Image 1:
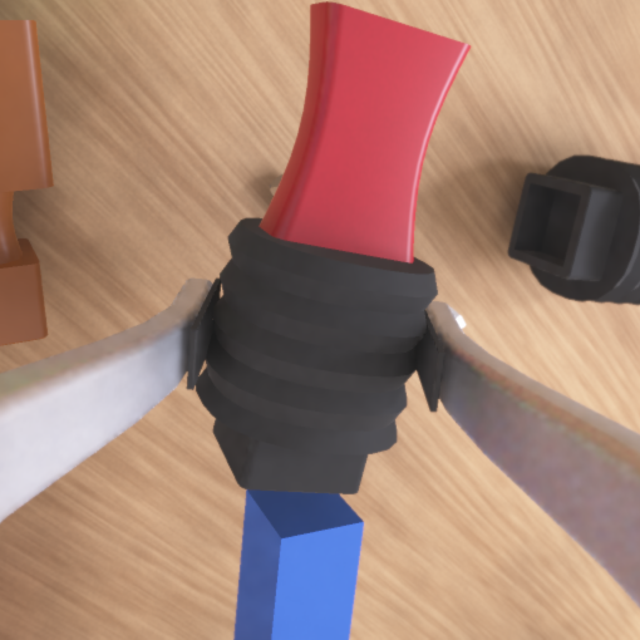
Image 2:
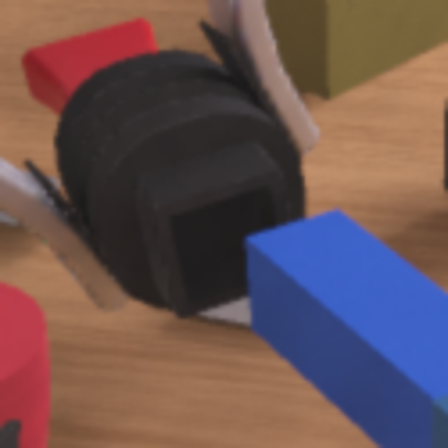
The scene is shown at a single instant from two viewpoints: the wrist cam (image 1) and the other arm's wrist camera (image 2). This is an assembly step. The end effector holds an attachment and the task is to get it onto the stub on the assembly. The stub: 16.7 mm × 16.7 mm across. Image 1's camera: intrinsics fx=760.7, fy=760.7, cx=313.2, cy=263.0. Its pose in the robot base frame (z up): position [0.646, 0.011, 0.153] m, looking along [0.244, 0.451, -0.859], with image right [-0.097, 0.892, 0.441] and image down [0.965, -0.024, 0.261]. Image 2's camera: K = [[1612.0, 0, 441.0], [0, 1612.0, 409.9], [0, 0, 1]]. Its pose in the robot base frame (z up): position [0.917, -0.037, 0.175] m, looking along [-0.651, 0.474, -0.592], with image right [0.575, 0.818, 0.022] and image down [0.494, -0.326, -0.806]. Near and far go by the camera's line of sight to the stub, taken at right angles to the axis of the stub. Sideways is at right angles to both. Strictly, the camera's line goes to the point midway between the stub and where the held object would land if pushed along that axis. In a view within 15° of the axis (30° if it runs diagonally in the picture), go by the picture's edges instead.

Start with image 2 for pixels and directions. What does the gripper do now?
Swing the attachment's back end 7 degrees toward the bottom of the picture and 6 degrees to the near side, pivoting on its leading end. Roll it 7 degrees counterclockwise, as seen from its back end. Move the attachment 4.0 mm toward the top of the picture and 4.4 mm to the far side. Then push it straight on.
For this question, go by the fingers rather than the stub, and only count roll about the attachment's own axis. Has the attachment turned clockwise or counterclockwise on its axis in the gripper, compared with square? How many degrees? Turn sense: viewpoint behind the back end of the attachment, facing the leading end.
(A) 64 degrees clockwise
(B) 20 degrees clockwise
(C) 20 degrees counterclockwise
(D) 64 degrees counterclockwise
C
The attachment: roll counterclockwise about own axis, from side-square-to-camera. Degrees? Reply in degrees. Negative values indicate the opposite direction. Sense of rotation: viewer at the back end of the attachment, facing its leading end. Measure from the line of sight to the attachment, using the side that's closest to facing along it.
21
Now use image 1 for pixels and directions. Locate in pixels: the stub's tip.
(303, 505)
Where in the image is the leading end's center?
(282, 461)
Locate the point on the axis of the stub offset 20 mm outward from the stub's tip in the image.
(314, 407)
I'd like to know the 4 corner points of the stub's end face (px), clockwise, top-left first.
(246, 489), (323, 476), (364, 521), (281, 538)
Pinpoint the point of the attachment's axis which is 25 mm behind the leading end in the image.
(315, 330)
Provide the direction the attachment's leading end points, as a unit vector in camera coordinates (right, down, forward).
[-0.24, 0.96, 0.17]
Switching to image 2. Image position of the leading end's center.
(228, 245)
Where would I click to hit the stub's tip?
(294, 268)
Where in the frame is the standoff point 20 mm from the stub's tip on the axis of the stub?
(232, 216)
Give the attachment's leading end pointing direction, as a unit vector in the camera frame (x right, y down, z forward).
[0.44, 0.54, -0.72]
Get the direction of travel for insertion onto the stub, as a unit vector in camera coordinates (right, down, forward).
[0.58, 0.49, -0.65]
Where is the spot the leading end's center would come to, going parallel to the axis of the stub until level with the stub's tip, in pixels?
(261, 274)
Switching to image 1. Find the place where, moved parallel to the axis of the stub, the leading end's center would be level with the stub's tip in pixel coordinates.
(277, 513)
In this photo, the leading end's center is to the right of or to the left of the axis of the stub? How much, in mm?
left, 4.8 mm
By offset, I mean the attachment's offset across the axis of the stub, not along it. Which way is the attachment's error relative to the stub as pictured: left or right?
Left
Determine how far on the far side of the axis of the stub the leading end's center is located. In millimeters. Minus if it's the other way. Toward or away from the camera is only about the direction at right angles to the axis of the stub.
-3.6
